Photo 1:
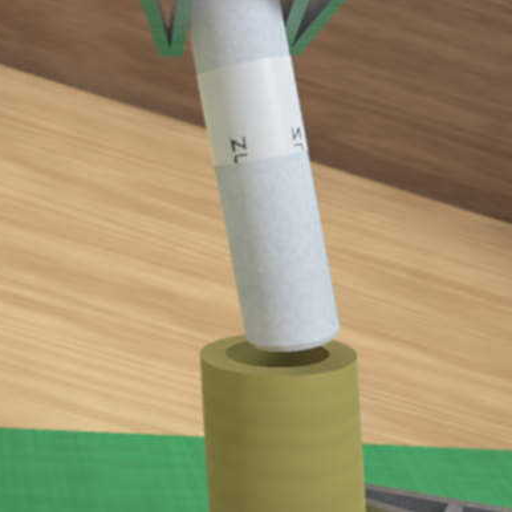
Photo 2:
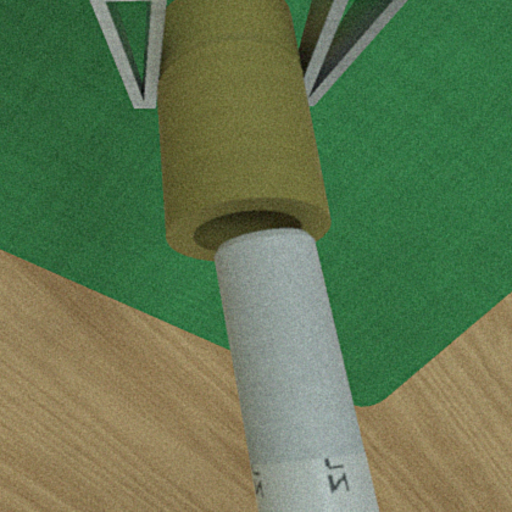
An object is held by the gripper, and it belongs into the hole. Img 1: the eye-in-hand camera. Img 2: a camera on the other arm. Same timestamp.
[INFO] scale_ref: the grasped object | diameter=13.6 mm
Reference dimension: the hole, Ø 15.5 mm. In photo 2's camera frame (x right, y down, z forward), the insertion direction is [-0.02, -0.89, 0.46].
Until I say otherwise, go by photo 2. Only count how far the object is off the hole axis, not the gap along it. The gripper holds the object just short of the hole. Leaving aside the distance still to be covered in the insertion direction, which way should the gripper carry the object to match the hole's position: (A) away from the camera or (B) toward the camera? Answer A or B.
A
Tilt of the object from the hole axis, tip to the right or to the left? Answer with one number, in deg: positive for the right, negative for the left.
-4
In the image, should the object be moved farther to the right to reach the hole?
No
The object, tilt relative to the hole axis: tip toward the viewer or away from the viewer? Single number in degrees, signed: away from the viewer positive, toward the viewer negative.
-7
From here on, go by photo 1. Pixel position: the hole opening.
(276,352)
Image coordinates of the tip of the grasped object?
(292,337)
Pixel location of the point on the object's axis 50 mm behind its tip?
(231,5)
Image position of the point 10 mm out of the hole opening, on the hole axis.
(272,286)
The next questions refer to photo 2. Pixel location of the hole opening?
(246,233)
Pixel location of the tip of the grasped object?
(262,243)
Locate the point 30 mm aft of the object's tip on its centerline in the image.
(311,482)
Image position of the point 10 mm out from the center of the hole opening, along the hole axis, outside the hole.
(255,300)
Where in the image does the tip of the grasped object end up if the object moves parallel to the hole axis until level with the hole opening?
(259,223)
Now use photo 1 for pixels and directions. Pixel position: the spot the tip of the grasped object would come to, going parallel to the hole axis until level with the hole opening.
(293,357)
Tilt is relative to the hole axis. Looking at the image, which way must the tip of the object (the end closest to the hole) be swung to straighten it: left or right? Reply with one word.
left
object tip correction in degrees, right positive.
-7
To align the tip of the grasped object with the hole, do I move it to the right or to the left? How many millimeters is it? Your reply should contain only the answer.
left, 2.5 mm
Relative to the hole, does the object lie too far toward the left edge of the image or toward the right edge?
It lies too far toward the right edge.
